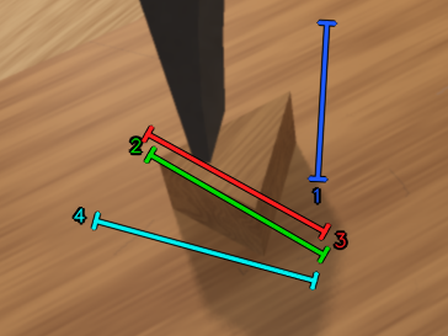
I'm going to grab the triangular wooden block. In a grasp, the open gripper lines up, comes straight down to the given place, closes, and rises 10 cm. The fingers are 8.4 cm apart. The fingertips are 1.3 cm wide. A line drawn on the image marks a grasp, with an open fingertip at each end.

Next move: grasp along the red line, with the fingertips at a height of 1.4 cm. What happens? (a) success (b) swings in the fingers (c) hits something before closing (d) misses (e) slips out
a
